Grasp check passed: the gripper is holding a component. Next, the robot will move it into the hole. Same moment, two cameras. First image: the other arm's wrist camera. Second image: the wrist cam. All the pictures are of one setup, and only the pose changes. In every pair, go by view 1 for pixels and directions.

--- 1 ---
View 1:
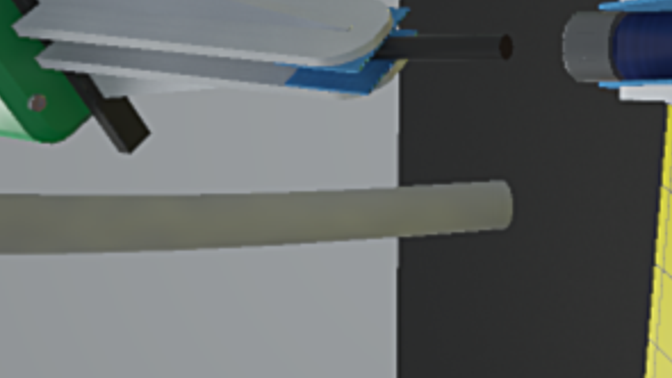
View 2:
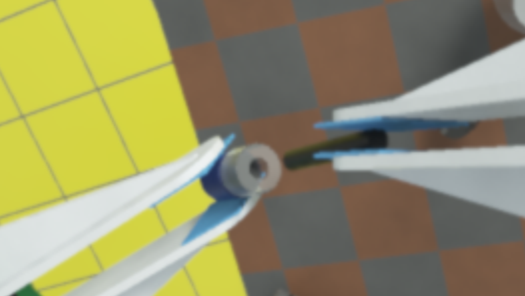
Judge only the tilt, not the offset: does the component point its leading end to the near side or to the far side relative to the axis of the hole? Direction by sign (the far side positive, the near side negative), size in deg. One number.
0
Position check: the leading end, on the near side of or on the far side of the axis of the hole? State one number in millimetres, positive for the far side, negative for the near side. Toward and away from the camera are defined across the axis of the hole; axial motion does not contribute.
0.2
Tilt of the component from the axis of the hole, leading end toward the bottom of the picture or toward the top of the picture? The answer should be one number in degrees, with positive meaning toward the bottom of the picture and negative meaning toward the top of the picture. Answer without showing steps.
0
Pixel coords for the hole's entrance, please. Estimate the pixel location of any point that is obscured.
[578, 46]
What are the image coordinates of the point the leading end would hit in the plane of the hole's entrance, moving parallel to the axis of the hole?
[579, 47]
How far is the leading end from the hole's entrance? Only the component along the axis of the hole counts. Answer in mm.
17.9 mm

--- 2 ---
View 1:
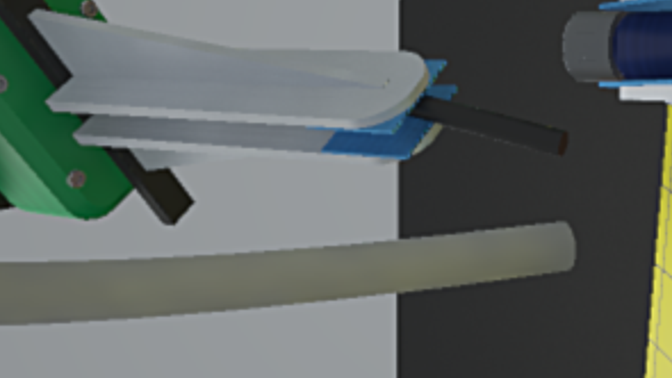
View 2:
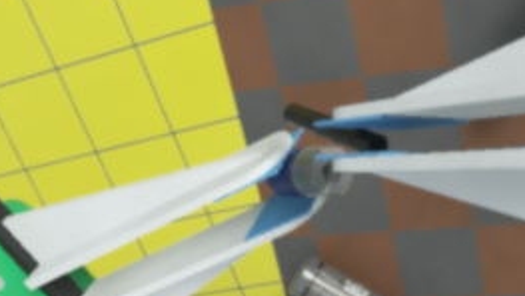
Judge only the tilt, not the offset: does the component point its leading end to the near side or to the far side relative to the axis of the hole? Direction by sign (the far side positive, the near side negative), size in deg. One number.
9
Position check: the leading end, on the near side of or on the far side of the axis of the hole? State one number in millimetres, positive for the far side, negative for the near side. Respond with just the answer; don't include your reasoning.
-0.9
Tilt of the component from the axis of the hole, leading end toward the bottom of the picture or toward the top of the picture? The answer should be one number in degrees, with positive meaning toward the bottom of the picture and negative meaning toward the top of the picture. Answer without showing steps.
12
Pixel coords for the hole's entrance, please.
[578, 46]
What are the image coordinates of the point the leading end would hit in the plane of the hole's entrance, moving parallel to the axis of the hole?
[574, 144]
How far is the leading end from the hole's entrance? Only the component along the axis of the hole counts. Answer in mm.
2.6 mm

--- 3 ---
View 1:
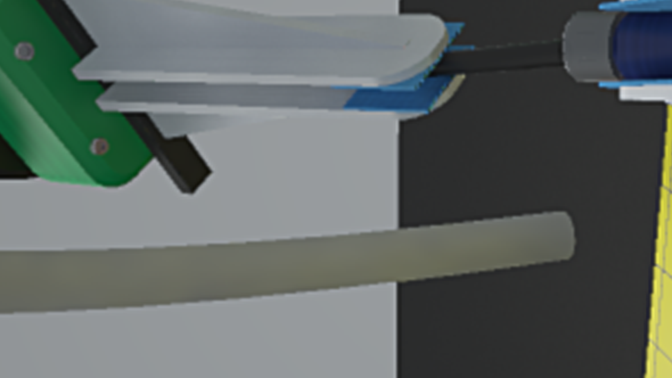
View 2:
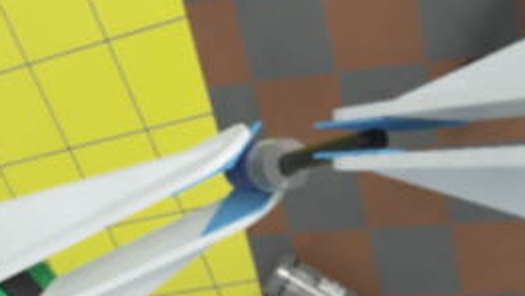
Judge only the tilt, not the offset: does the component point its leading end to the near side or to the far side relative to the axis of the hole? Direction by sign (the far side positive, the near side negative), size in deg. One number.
-4
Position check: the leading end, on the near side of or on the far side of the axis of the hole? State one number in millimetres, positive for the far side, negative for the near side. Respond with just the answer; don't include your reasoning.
-0.3
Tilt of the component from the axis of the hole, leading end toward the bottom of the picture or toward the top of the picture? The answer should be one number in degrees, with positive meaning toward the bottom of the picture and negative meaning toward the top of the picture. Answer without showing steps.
-5
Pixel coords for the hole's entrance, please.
[578, 46]
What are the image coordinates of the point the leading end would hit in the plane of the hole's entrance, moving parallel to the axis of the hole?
[578, 52]
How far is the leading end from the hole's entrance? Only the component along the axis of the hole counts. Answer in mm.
2.9 mm

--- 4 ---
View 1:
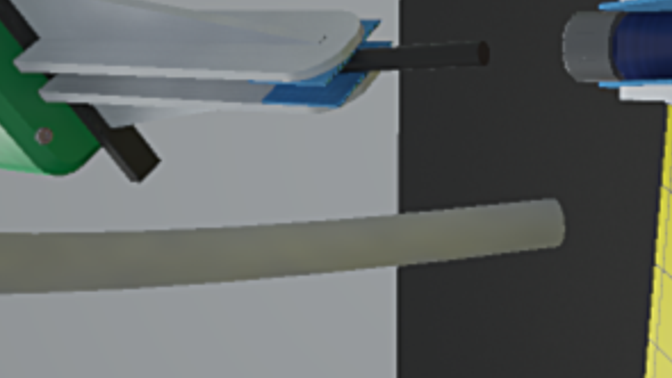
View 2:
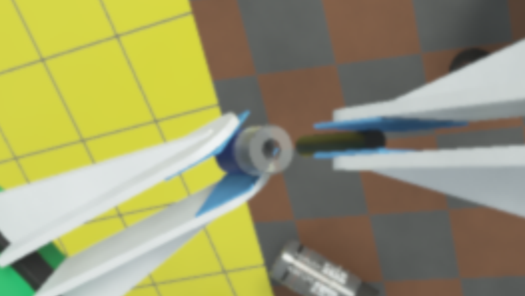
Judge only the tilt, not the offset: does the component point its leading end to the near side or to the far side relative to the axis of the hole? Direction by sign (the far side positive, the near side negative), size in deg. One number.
5
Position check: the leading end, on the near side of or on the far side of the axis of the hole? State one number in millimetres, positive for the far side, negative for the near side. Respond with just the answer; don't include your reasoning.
-1.5
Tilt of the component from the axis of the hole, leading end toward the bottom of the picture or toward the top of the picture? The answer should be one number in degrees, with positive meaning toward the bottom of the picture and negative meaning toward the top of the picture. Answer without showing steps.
-3
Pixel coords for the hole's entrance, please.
[578, 46]
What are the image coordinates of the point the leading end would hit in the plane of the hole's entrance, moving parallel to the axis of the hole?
[575, 53]
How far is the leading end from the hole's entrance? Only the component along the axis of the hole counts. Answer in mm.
22.6 mm

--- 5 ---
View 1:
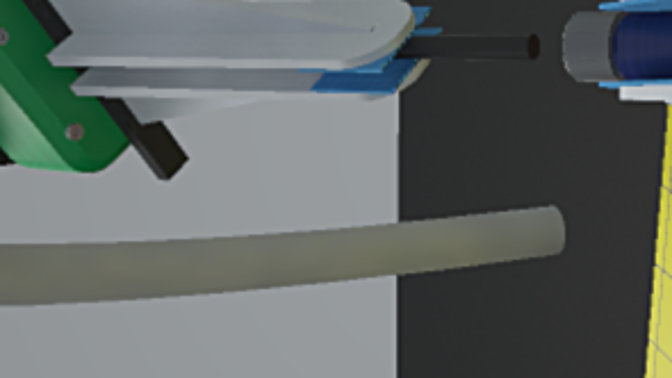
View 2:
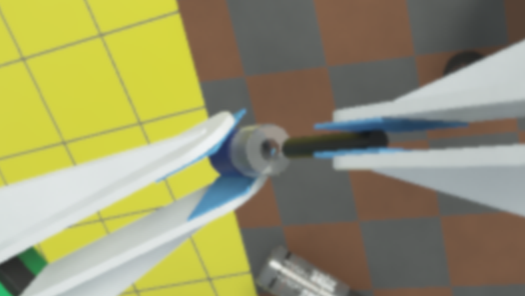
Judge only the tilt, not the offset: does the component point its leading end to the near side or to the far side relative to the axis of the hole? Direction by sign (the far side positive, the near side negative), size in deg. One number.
0
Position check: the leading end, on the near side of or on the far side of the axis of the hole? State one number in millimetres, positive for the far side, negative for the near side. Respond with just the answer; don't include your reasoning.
0.0
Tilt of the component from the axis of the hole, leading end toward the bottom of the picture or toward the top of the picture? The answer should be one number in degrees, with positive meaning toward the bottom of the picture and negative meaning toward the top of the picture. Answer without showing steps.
0
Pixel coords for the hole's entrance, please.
[578, 46]
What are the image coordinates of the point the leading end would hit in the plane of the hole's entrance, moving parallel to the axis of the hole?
[578, 46]
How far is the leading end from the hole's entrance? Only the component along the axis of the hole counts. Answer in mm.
10.9 mm
